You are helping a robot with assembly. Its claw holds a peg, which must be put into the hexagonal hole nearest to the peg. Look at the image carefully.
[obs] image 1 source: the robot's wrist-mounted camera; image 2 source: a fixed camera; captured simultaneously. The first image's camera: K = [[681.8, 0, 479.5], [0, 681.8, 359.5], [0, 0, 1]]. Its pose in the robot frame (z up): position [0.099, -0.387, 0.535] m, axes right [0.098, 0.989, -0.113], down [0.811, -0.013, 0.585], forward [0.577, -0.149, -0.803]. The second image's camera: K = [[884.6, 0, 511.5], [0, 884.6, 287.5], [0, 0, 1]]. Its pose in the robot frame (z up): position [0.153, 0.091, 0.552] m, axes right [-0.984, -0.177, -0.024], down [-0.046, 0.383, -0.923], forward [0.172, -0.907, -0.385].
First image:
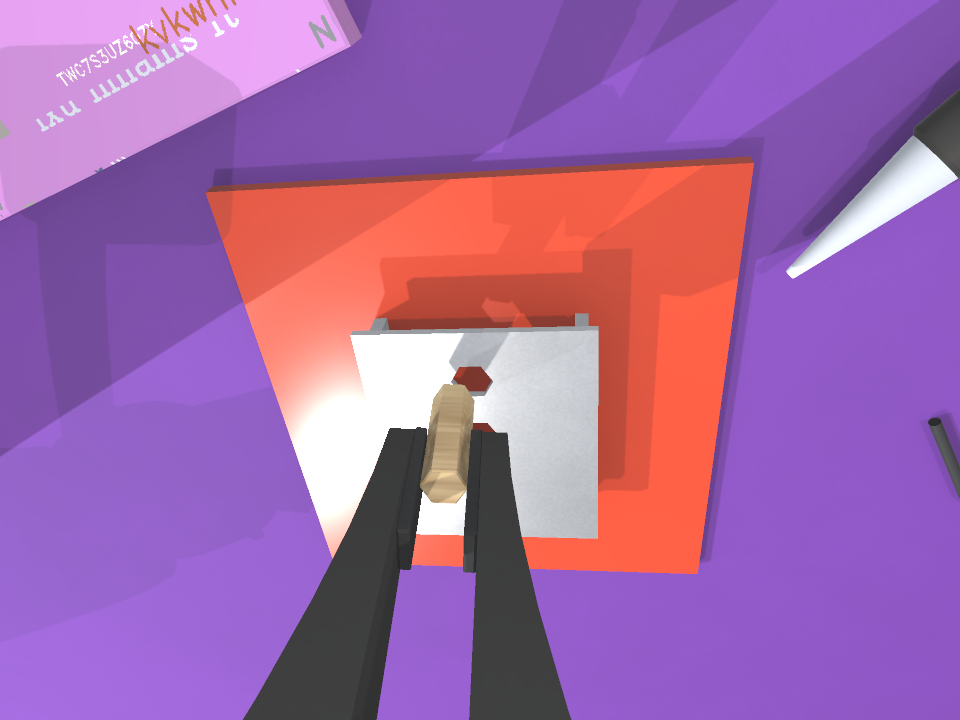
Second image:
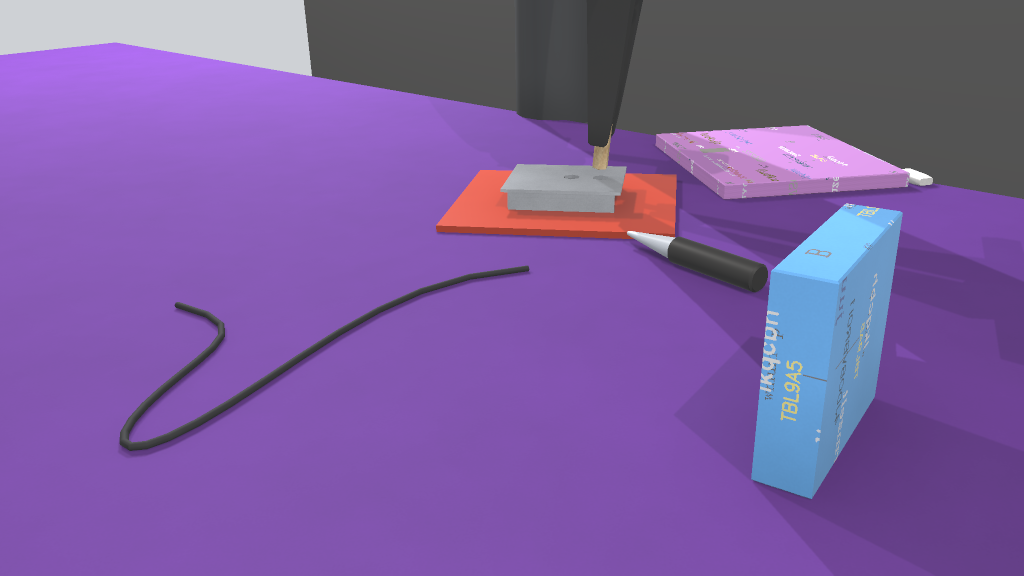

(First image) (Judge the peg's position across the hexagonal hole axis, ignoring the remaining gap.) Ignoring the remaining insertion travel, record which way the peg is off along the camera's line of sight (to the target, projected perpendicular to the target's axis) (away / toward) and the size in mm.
Away, 1.8 mm
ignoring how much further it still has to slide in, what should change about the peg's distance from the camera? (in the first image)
make it closer
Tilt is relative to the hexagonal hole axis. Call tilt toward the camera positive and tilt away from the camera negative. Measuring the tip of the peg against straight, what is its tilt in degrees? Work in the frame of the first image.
-6.8°
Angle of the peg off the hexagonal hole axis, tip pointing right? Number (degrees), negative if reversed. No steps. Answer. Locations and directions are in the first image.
-3.6
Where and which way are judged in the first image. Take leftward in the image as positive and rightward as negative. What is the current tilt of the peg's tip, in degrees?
3.6°
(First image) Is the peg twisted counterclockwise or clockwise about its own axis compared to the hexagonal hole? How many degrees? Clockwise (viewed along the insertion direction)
Clockwise, 6.9°
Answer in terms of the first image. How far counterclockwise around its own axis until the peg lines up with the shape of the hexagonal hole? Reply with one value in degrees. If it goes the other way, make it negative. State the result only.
6.9
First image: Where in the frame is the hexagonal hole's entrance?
(472, 381)
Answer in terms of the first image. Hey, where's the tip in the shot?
(453, 398)
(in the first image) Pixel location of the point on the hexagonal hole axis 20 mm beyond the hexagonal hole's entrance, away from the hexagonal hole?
(460, 440)
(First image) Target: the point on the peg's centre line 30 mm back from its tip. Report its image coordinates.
(443, 486)
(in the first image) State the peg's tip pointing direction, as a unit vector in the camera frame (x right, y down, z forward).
[0.03, -0.50, 0.87]
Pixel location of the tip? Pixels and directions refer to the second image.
(599, 167)
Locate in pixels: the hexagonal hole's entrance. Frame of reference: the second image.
(600, 177)
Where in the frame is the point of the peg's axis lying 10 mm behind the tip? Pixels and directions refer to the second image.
(601, 151)
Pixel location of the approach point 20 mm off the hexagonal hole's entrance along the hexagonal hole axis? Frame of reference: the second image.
(601, 144)
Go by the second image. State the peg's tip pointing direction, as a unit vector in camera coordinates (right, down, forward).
[-0.05, 0.87, 0.48]
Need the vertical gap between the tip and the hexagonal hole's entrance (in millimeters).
5.3 mm
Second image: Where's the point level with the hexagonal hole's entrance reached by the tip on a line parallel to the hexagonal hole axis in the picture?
(599, 176)
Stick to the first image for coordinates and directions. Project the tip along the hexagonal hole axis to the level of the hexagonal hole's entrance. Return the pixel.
(457, 384)
